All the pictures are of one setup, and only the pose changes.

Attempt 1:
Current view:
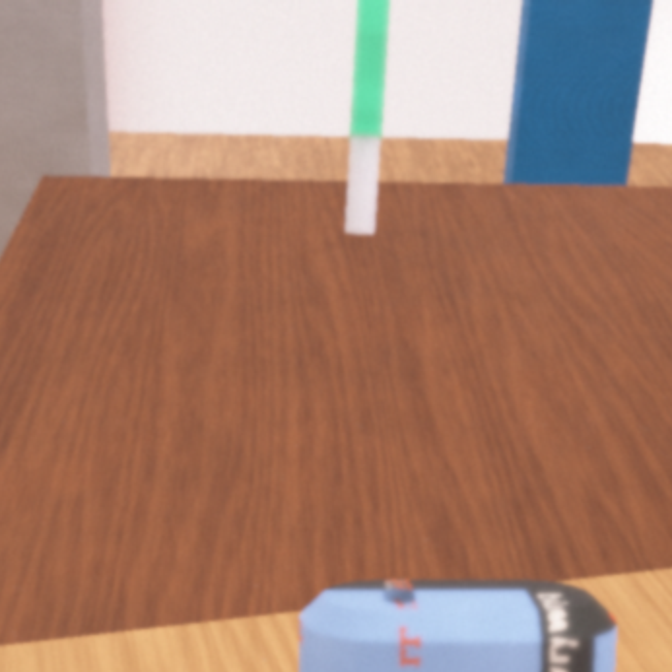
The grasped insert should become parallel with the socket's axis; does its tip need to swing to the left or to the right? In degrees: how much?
Right, 3°

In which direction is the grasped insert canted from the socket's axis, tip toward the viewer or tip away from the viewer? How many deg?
0°

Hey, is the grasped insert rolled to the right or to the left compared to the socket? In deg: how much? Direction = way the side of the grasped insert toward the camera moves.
Left, 1°

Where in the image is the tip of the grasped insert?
[359, 233]

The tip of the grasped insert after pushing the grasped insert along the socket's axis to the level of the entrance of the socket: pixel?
[357, 615]

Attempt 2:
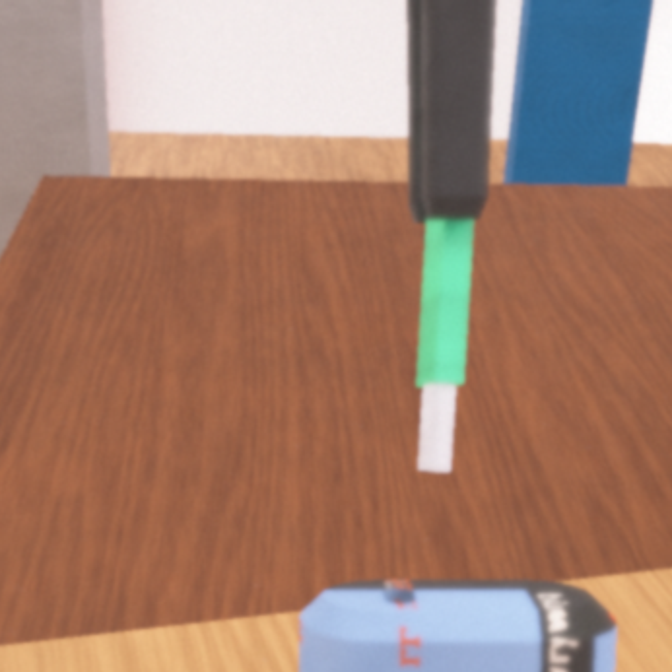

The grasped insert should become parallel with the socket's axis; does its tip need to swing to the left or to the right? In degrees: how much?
Right, 3°

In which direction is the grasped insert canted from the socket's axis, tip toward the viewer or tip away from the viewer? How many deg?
Toward, 11°

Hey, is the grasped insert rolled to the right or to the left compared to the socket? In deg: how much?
Right, 8°

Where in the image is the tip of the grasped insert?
[434, 471]

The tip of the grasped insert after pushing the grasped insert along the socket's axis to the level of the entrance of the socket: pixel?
[432, 600]

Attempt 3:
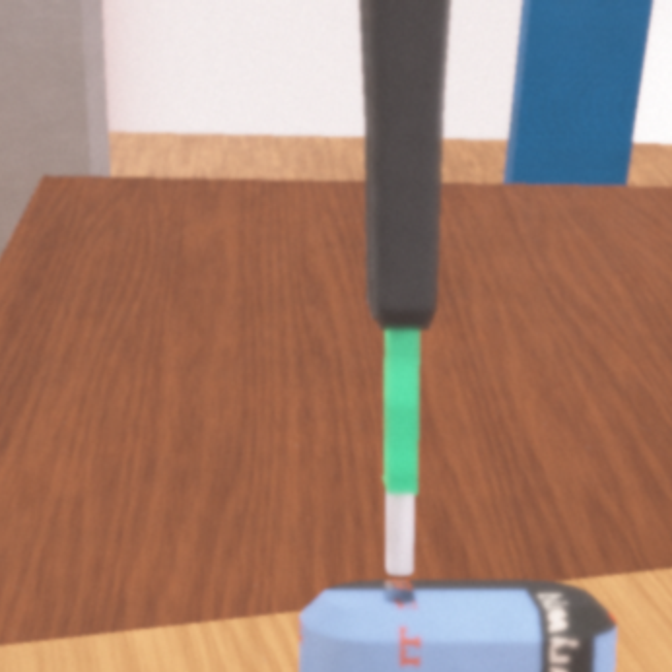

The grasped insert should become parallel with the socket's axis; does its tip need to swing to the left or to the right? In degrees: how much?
0°

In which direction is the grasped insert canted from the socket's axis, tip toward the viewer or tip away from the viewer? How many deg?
0°

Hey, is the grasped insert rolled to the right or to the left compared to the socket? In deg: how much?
0°

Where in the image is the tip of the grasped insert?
[399, 569]

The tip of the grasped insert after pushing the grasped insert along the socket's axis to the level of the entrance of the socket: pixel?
[399, 595]

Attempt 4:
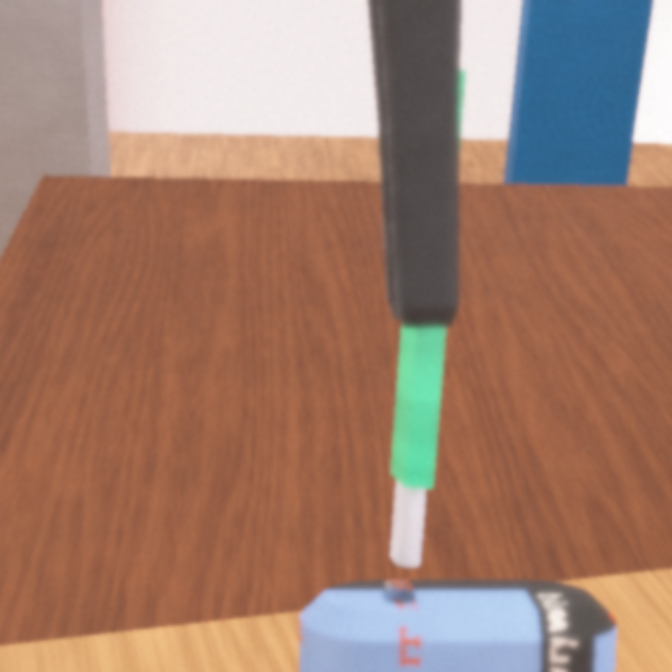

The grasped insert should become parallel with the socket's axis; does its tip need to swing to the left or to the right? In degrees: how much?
Right, 4°

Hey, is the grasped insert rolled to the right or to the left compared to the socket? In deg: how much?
Right, 7°

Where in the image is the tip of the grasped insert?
[405, 561]

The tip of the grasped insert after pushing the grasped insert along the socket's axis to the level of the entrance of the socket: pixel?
[404, 588]

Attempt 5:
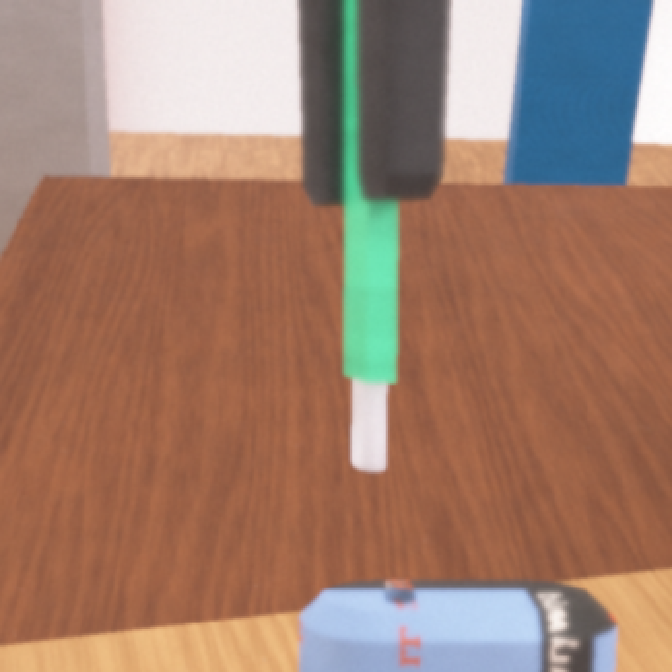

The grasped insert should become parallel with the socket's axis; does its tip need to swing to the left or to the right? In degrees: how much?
0°

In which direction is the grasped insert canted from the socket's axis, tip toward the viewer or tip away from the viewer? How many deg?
0°

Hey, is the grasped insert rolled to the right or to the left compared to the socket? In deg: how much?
Right, 14°

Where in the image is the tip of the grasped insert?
[368, 466]

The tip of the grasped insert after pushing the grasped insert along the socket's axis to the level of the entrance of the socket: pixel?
[367, 610]

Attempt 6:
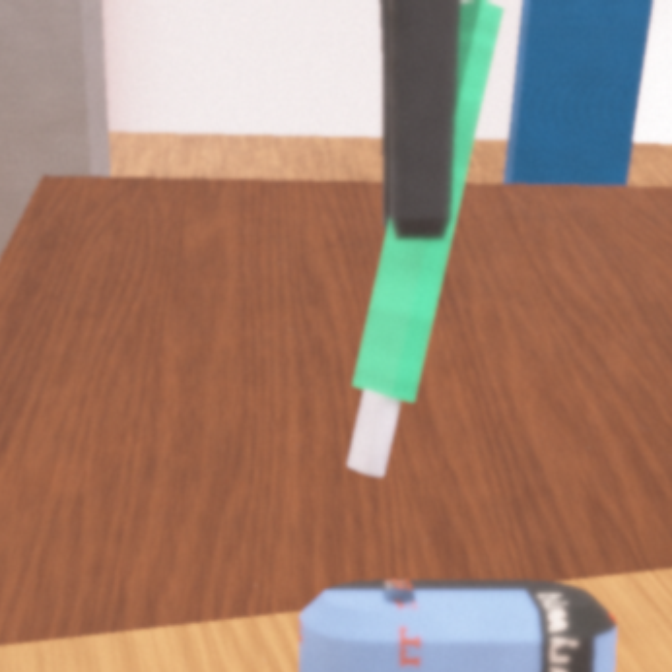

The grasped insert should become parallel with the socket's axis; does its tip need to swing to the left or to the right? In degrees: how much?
Right, 12°

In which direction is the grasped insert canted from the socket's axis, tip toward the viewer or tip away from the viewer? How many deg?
Toward, 3°

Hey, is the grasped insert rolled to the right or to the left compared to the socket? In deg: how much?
Right, 29°

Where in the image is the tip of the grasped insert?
[365, 471]

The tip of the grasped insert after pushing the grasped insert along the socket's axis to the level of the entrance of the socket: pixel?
[364, 575]
